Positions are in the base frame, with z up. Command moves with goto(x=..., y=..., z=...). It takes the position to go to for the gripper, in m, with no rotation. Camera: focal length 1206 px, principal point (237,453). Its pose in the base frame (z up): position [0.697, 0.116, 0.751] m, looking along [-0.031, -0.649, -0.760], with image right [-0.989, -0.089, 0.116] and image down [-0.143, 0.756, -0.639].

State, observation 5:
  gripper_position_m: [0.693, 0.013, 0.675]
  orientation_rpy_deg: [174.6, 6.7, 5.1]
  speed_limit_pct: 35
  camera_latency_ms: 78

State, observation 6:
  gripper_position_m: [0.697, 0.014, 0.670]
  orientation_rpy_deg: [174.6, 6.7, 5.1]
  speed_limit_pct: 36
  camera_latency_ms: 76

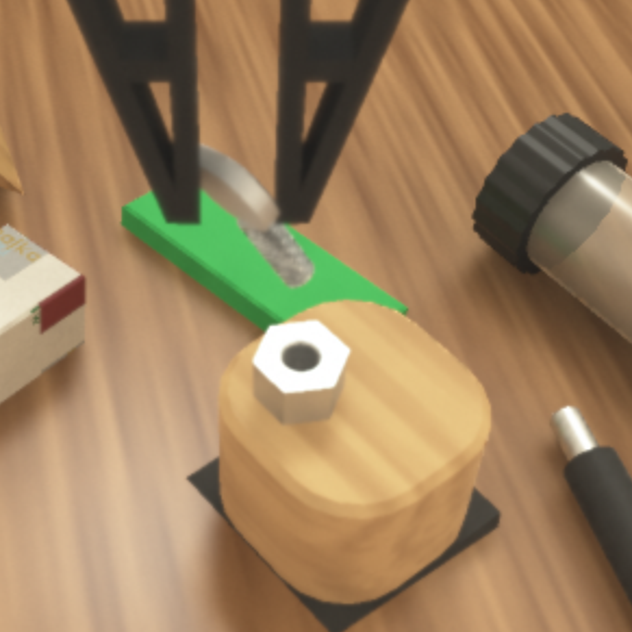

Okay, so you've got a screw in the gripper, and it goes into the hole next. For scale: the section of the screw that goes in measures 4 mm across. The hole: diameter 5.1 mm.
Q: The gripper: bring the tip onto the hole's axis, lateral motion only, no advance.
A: goto(x=0.696, y=0.005, z=0.671)
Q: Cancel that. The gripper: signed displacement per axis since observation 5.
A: [0.004, 0.001, -0.005]
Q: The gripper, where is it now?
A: [0.697, 0.014, 0.670]
